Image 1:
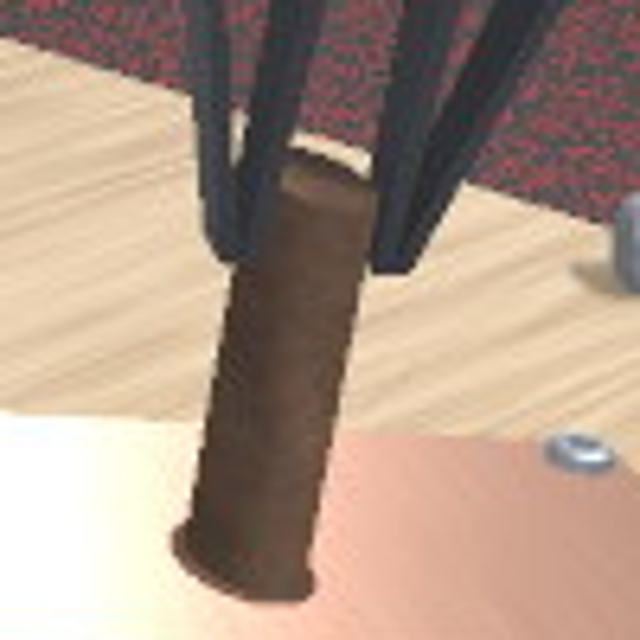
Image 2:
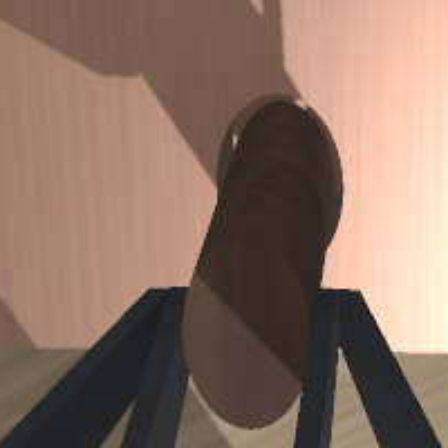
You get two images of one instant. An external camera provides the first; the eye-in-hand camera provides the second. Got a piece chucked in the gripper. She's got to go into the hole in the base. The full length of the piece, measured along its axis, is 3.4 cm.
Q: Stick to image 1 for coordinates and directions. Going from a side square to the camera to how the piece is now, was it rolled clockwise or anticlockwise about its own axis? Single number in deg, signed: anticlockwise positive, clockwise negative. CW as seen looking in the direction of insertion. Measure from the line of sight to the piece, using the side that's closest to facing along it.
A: 21.6
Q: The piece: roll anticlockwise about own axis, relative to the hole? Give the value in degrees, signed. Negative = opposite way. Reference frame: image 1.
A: 0.0
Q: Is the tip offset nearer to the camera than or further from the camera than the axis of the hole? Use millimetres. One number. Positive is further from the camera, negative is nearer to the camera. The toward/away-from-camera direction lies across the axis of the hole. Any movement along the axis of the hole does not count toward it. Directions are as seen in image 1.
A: 0.6
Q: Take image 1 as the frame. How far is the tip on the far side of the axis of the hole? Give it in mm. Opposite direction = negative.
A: 0.6
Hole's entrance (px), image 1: [242, 561]
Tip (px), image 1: [244, 557]
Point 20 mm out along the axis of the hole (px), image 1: [283, 342]
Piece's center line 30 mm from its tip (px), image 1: [306, 225]
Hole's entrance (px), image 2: [279, 186]
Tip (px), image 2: [283, 182]
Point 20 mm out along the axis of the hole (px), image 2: [259, 268]
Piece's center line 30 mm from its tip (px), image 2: [252, 313]
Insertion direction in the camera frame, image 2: [0.01, -0.41, 0.91]
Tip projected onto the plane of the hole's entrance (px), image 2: [283, 182]
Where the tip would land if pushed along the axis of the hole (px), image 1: [244, 558]
